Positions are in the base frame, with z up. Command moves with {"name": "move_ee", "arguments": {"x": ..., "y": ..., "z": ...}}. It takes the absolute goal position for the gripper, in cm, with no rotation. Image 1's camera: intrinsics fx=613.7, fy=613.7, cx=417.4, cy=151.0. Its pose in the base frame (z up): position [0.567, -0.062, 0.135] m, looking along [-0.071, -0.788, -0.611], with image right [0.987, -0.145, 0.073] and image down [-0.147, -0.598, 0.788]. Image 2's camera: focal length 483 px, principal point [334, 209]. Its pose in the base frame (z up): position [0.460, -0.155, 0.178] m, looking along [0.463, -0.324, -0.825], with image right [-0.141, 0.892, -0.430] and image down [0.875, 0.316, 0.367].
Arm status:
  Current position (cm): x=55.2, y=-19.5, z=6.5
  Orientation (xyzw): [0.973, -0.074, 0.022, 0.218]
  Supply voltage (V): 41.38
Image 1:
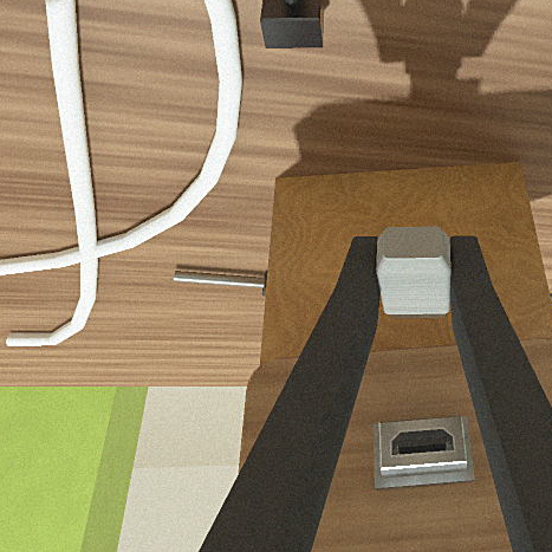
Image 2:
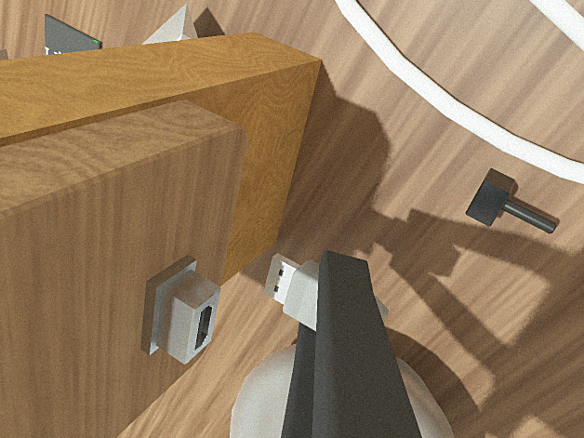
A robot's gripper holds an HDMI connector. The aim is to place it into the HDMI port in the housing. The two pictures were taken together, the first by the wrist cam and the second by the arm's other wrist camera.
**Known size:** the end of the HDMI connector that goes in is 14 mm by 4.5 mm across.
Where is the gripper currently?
x=55.2, y=-19.5, z=6.5
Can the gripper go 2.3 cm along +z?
{"name": "move_ee", "arguments": {"x": 55.2, "y": -19.5, "z": 8.8}}
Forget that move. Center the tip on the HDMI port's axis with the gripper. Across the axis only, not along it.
{"name": "move_ee", "arguments": {"x": 55.1, "y": -19.5, "z": 9.7}}
